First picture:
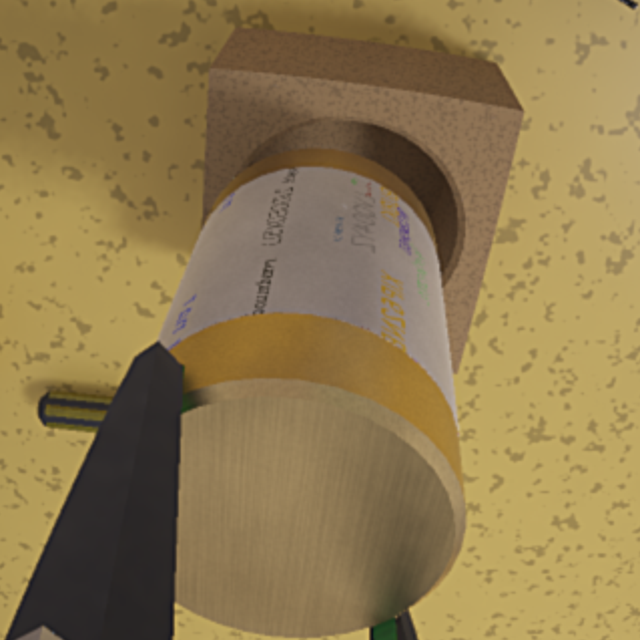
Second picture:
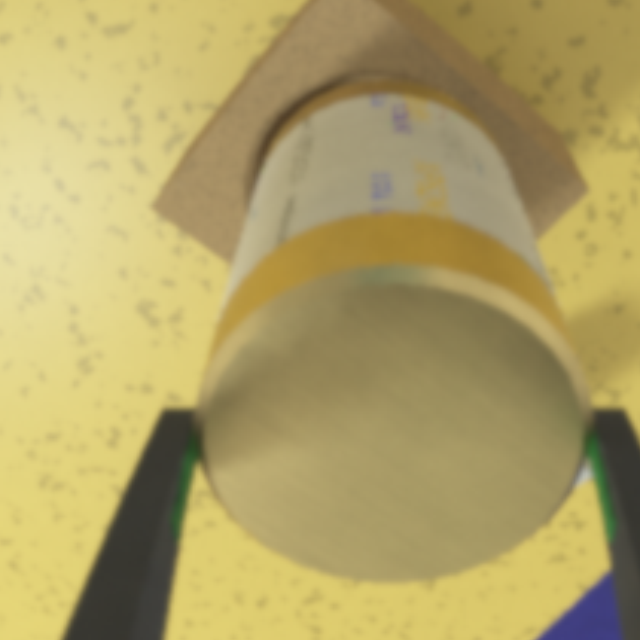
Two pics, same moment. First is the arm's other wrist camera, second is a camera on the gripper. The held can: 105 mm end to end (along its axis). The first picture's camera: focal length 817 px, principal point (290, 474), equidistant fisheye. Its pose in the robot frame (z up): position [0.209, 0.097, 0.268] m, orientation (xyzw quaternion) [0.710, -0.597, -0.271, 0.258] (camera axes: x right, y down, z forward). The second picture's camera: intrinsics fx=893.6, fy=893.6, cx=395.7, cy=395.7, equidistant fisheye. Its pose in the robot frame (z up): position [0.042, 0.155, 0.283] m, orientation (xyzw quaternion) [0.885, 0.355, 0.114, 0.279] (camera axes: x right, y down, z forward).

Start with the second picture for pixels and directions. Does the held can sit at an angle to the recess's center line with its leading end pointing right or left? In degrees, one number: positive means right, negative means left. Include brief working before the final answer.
Leading end at (384, 197)
50 mm back along its center line: (387, 288)
If it were straight, that would be at (382, 288)
The difference has a component of 5.5 px right
At about 4.78 px/mm, that's 5.5 / 4.78 = 1.2 mm
Its tail end leans asin(1.2 / 50) = 1° that way, so its leading end points left
=> -1
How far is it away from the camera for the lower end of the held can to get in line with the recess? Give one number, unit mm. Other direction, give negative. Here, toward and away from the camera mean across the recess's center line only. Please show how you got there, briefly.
The second picture: leading end at (384, 197), recess at (371, 193)
The first picture: leading end at (319, 255), recess at (344, 230)
Let g be the gap along the axis, d the offset away from the second picture's camera, and s the offset to the right in the second picture
s ≈ 3.5 mm
In the second picture it looks 0.8 mm out along the axis: 0.38 g + 0.93 d - 0.02 s = 0.8
In the first picture it looks 7.1 mm out along the axis: 0.45 g - 0.49 d - 0.75 s = 7.1
Solving: g = 15.7 mm, d = -5.5 mm
=> +5.5
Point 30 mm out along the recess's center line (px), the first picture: (341, 281)
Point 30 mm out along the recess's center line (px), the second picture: (368, 239)
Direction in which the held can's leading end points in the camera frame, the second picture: [-0.03, -0.57, 0.82]
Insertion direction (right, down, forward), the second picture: [0.00, -0.58, 0.82]
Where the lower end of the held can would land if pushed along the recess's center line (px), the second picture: (384, 176)
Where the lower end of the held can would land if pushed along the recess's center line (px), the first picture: (321, 229)
